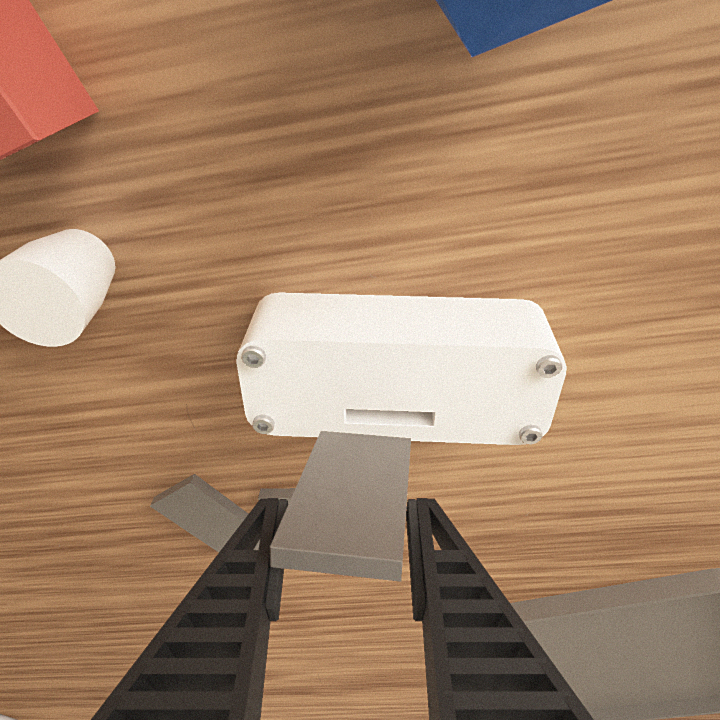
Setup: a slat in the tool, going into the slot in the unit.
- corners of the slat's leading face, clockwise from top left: [320, 430], [411, 437], [410, 453], [320, 445]
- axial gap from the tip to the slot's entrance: 8 mm
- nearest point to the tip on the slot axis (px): [389, 437]
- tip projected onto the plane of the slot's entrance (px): [366, 422]
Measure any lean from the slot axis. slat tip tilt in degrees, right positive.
4
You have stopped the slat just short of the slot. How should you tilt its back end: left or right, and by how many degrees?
Right, 4°
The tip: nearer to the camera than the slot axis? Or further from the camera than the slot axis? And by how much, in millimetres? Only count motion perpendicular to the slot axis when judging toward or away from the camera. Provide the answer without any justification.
2 mm further
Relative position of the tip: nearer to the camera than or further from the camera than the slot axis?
further
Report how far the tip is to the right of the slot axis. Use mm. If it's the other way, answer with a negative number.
-7
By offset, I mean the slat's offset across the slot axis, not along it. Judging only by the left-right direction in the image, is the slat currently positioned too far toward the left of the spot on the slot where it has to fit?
Yes
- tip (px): [365, 441]
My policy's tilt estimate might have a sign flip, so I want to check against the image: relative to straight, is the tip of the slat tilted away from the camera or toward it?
The tip is tilted away from the camera.
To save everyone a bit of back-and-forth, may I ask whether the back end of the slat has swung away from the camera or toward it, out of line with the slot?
Toward
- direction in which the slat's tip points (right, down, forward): [0.12, -0.31, 0.94]
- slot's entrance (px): [389, 417]
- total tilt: 18°
